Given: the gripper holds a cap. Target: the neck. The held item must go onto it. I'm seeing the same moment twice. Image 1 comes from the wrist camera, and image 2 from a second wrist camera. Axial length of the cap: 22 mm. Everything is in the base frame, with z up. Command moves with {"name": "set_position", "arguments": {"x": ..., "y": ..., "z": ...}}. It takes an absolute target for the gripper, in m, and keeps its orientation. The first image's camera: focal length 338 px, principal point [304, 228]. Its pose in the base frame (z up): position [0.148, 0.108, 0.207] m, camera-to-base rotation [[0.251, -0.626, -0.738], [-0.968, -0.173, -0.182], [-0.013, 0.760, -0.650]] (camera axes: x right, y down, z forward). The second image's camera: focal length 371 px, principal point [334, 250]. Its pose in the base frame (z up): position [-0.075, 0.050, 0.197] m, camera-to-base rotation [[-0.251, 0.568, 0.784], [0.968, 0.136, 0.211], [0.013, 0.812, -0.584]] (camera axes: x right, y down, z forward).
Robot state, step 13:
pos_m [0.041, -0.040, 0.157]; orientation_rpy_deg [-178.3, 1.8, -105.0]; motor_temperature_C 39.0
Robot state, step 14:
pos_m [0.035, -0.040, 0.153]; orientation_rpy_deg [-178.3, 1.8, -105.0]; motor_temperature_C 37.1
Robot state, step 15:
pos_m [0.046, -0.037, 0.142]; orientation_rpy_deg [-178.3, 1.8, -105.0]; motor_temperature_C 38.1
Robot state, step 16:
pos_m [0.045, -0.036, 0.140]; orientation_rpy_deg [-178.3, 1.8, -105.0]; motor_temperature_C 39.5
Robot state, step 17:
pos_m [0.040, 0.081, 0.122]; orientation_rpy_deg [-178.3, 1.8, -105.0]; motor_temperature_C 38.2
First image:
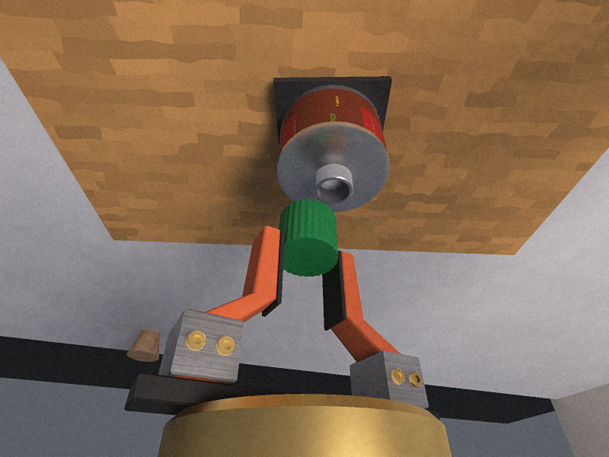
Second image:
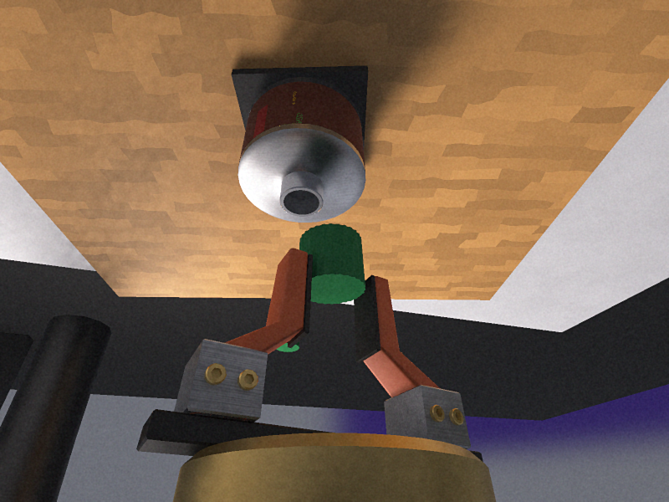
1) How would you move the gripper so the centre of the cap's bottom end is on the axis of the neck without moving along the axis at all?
{"name": "set_position", "arguments": {"x": 0.042, "y": 0.069, "z": 0.122}}
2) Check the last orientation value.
[-178.3, 1.8, -105.0]
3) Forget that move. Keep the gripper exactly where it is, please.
{"name": "set_position", "arguments": {"x": 0.040, "y": 0.081, "z": 0.122}}
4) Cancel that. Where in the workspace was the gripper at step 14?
[0.035, -0.040, 0.153]
